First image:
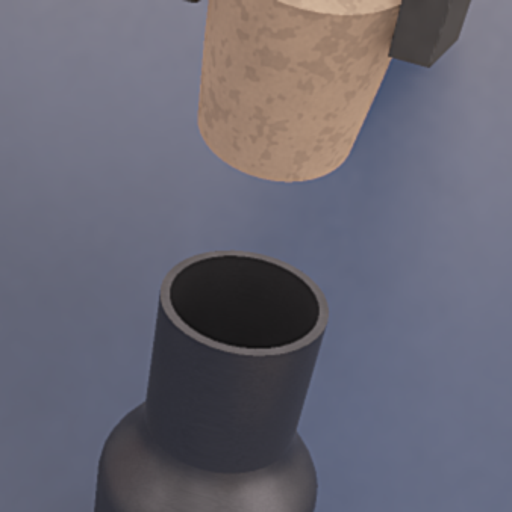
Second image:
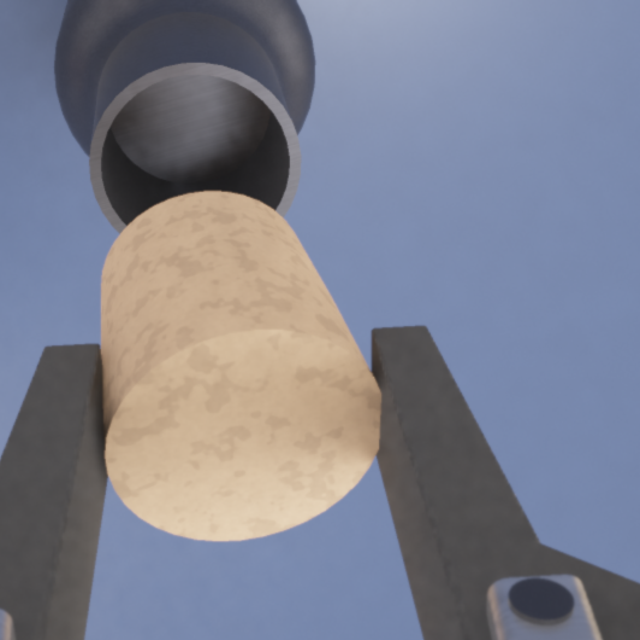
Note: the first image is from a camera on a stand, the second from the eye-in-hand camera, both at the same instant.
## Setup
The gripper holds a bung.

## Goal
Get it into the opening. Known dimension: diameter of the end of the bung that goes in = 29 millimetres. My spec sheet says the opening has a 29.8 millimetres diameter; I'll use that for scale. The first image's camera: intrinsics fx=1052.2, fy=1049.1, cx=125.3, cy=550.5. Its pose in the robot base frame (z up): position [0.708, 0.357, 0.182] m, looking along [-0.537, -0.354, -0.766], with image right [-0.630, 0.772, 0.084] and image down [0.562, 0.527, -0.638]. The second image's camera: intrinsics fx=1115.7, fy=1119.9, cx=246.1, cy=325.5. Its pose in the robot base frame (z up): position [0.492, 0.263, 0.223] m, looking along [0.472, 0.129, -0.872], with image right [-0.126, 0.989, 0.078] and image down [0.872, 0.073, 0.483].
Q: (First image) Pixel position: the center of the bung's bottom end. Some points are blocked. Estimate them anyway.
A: (275, 126)

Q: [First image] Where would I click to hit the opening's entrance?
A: (244, 300)

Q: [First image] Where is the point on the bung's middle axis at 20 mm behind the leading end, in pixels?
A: (303, 17)

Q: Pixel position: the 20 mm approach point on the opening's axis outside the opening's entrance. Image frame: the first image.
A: (263, 210)

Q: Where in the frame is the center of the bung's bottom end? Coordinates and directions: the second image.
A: (203, 280)

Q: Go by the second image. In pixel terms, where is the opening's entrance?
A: (196, 167)

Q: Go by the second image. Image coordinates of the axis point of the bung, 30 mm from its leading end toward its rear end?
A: (246, 438)

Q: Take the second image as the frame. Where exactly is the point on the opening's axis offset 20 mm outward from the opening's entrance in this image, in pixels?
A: (201, 218)

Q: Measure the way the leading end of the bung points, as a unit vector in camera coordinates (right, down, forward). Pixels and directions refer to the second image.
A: [-0.18, -0.60, 0.78]

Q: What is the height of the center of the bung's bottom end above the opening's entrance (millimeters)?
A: 36.5 mm

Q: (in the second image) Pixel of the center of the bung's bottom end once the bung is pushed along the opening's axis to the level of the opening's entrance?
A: (193, 176)

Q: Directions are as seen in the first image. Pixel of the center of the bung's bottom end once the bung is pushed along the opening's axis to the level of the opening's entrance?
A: (239, 303)

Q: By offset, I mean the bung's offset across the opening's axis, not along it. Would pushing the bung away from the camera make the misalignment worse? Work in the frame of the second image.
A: Yes

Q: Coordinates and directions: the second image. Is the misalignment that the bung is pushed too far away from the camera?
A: Yes

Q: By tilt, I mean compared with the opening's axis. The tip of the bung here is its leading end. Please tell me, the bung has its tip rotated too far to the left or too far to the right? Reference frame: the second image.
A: Too far to the left.

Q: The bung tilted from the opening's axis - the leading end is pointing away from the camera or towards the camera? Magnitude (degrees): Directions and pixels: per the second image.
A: towards, 9°

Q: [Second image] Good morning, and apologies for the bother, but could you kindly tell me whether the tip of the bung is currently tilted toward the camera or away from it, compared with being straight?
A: Toward

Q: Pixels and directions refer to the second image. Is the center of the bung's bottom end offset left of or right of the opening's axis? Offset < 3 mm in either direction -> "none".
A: none

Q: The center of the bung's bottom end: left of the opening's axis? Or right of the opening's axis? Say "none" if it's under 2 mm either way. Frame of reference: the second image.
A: none

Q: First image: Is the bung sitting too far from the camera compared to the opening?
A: No

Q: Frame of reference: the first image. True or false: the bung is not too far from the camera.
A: True
